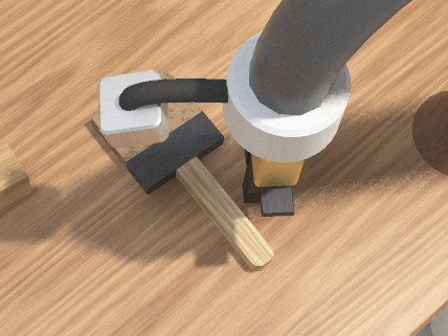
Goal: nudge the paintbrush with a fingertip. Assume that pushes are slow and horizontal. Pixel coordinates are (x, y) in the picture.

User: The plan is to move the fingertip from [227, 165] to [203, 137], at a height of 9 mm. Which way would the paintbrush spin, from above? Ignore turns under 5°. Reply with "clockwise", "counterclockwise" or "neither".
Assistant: counterclockwise
